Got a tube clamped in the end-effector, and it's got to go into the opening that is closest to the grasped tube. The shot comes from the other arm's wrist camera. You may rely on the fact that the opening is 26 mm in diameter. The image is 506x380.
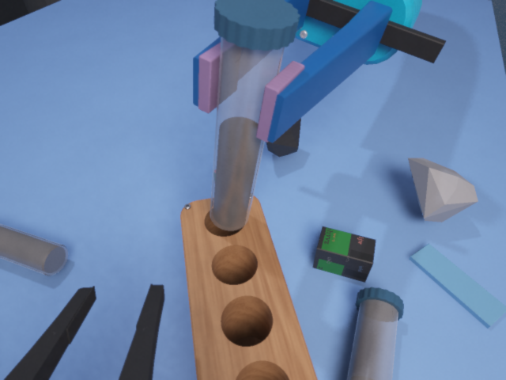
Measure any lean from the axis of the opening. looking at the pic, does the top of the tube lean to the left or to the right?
right

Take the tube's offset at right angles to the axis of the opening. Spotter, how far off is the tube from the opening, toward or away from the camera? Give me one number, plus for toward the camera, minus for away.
+1.7 mm

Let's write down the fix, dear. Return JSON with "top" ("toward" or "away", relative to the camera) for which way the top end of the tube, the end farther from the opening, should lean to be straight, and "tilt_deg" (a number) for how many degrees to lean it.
{"top": "away", "tilt_deg": 4.9}

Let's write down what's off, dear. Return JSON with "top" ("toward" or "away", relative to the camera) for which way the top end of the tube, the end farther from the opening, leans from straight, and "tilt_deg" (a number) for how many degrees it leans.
{"top": "toward", "tilt_deg": 4.9}

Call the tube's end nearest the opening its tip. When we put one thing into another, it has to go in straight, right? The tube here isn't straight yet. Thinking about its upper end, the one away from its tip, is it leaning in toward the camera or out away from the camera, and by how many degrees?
In toward the camera, 4.9 degrees.

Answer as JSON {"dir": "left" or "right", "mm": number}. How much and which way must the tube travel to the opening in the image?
{"dir": "left", "mm": 2.9}

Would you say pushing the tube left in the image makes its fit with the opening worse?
No
